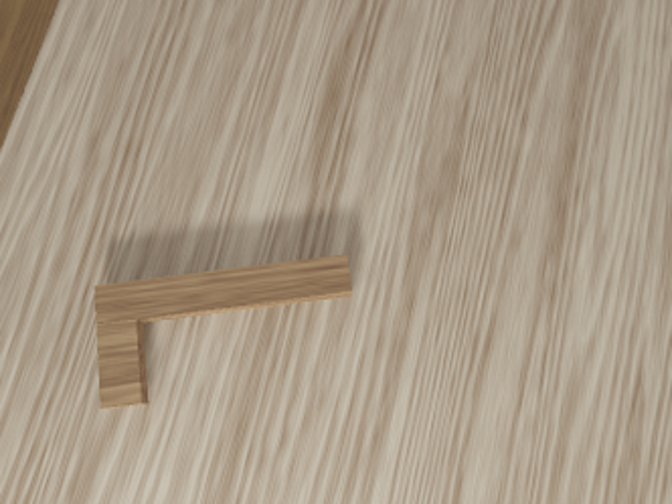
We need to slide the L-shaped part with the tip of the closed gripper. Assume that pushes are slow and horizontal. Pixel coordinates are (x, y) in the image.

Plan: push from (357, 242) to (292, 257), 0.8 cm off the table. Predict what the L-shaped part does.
It slides along with almost no turn.
